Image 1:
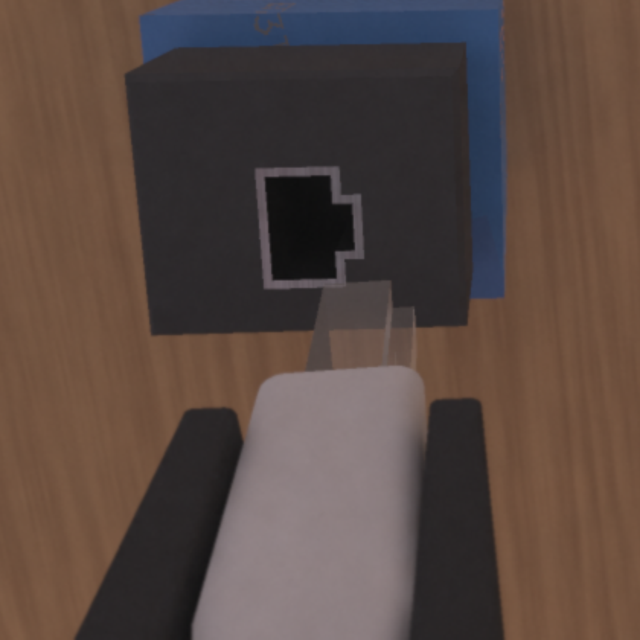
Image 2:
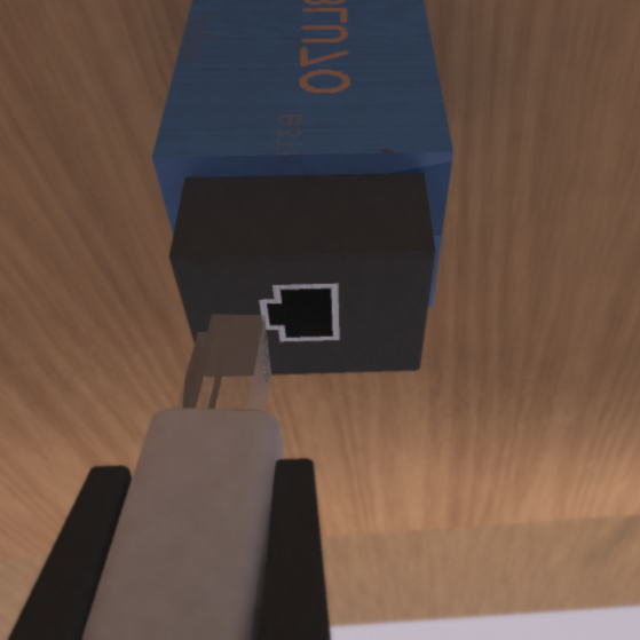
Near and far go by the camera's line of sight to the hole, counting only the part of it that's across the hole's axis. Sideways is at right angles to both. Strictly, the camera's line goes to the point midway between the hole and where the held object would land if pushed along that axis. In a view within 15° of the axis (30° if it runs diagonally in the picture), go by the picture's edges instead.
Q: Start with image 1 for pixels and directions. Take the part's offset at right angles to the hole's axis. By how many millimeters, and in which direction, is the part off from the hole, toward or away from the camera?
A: 3 mm away from the camera
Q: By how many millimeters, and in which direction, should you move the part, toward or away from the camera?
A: 3 mm toward the camera
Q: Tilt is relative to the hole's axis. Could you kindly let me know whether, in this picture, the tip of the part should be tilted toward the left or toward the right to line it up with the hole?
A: The tip should be tilted toward the right.
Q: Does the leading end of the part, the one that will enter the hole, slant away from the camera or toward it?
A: toward
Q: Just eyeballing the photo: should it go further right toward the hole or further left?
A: It should go further left.
